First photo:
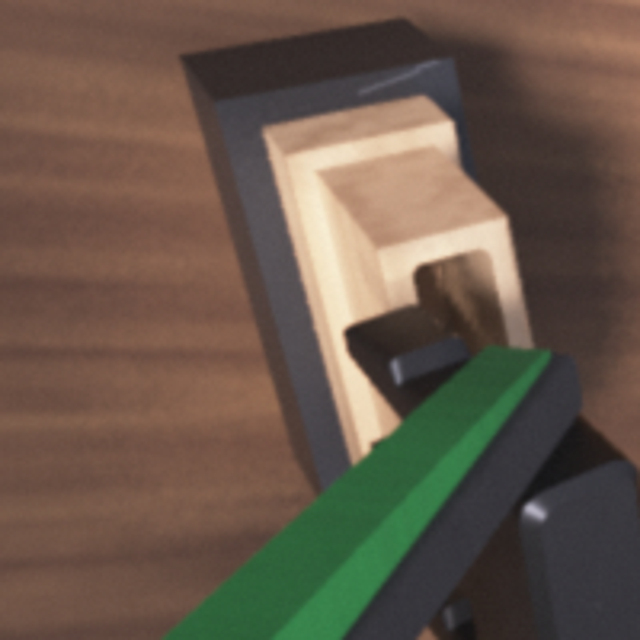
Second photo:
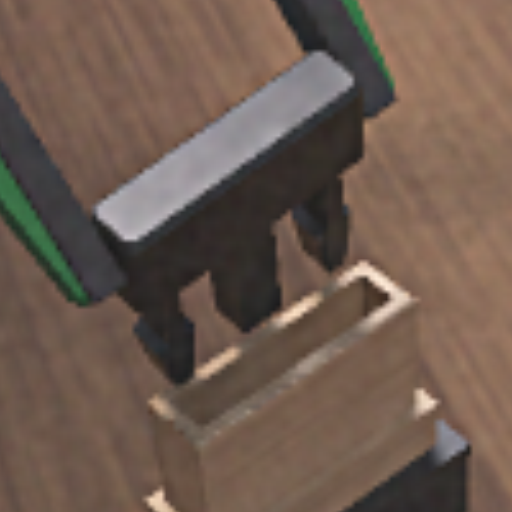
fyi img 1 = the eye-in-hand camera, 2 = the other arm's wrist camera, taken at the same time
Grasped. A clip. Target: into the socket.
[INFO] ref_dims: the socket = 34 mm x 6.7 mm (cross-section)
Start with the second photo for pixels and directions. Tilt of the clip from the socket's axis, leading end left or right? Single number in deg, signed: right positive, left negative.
+1

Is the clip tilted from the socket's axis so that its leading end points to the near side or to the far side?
Far side

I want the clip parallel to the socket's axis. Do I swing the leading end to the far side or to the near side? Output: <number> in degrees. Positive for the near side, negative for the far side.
+9

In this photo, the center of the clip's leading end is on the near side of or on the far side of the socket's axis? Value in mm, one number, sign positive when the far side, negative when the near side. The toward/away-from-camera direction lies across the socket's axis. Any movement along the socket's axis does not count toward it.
+5.9

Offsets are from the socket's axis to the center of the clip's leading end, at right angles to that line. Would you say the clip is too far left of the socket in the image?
Yes

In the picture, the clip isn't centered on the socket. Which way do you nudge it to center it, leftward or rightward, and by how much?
Rightward, 4.1 mm
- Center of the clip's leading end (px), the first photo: (409, 455)
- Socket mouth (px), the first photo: (485, 419)
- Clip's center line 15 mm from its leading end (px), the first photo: (489, 541)
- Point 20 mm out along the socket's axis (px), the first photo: (564, 520)
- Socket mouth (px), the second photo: (284, 349)
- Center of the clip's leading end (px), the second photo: (249, 309)
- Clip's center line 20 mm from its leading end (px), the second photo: (236, 219)
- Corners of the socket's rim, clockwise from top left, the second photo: (168, 401), (362, 273), (395, 298), (200, 429)
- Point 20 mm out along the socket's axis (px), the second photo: (274, 241)
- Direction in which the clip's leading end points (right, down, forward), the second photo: [0.07, 0.49, 0.87]
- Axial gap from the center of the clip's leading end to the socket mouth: 2.1 mm
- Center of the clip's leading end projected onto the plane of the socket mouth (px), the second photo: (250, 320)
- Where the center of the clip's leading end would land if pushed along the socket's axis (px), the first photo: (402, 445)
